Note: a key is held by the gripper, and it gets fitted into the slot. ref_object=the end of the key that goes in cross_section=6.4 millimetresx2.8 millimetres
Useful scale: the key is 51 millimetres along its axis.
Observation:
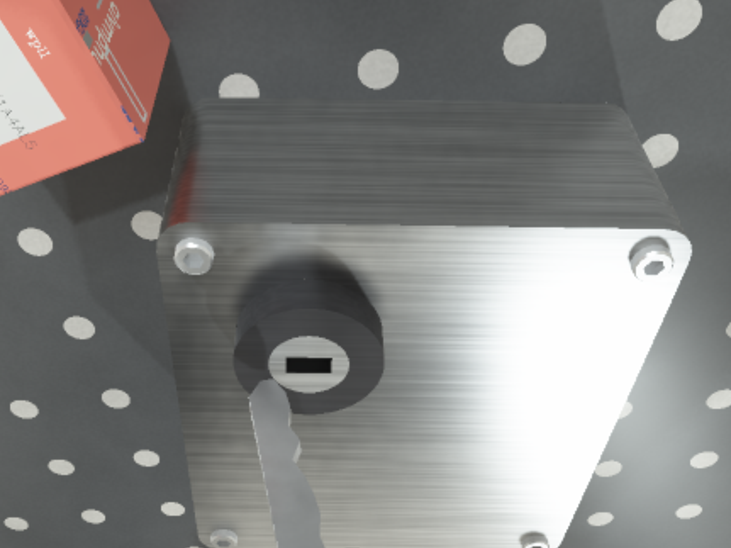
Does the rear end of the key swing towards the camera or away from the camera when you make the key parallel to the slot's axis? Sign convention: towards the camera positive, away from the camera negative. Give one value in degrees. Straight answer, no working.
-1
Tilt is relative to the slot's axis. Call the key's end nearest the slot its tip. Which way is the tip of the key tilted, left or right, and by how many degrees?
Left, 11 degrees
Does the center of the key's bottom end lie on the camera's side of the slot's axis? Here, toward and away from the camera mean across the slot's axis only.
No
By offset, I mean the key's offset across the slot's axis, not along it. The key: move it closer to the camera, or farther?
Closer
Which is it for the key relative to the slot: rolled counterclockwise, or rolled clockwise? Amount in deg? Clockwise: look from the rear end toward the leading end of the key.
2 degrees counterclockwise
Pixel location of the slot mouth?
(308, 365)
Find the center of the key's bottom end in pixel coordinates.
(267, 386)
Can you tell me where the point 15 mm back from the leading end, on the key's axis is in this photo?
(283, 462)
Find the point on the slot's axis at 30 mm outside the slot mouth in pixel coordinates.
(307, 532)
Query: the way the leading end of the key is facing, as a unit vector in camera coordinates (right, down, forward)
[-0.18, -0.72, 0.67]
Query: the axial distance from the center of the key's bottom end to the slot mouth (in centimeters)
0.23
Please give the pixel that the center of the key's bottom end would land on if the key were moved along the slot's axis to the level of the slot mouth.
(267, 375)
